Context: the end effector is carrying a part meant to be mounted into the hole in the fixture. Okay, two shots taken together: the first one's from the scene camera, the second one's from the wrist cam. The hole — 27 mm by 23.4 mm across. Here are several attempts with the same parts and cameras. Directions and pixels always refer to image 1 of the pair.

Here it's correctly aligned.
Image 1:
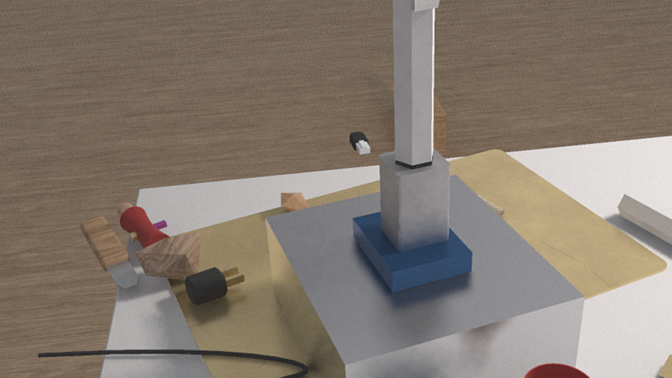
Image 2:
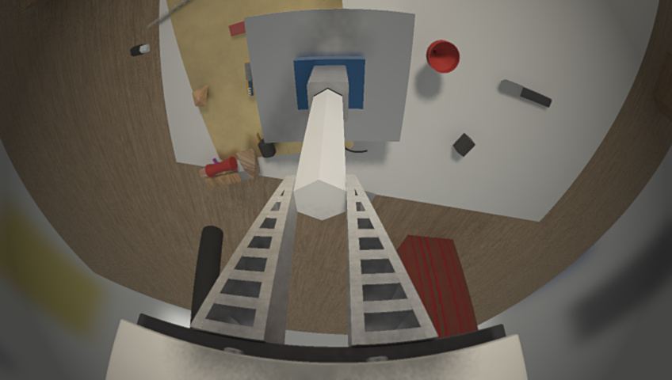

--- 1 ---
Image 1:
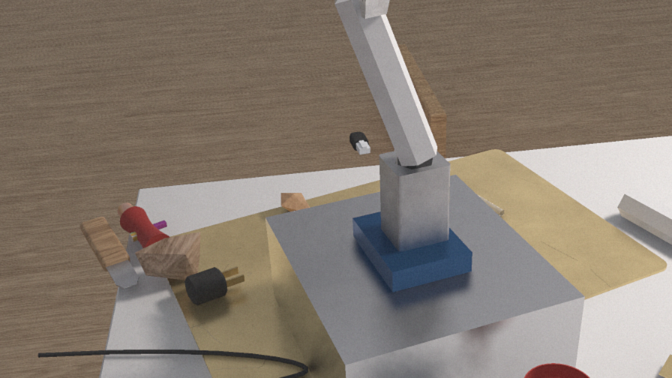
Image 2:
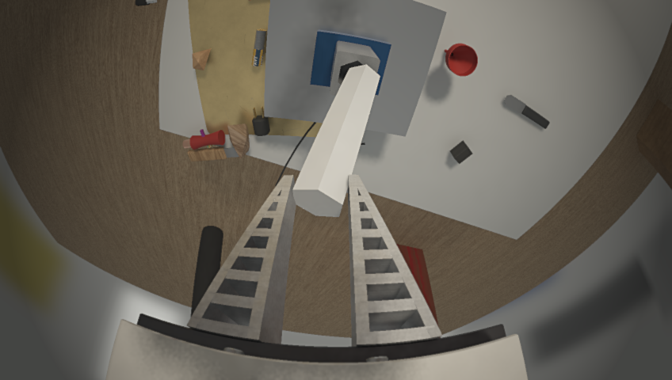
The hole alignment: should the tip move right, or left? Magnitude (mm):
left, 3.4 mm

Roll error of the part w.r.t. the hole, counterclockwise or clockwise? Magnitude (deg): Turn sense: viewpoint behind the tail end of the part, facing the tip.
counterclockwise, 1 degree

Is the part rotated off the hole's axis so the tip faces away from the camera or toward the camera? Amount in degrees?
toward, 5 degrees

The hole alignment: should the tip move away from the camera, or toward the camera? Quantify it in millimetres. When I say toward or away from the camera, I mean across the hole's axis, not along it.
away, 5.5 mm
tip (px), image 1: (419, 156)

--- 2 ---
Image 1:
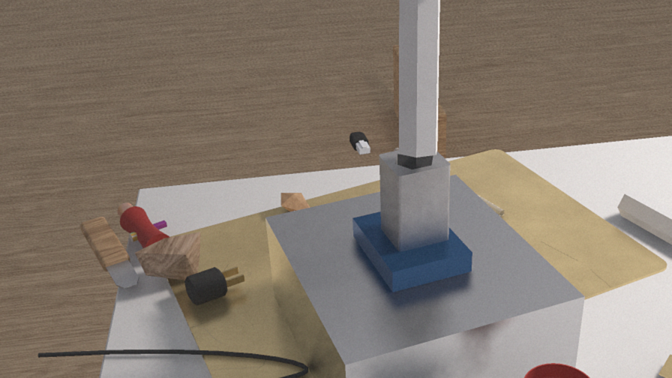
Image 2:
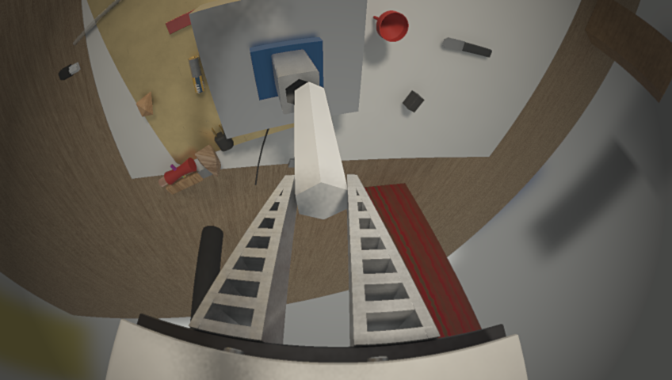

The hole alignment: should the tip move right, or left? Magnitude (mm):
left, 2.6 mm

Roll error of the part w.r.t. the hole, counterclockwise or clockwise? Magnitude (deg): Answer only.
0 degrees

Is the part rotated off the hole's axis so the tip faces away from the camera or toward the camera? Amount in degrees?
toward, 11 degrees

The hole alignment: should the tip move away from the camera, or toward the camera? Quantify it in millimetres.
away, 5.7 mm
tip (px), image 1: (418, 151)
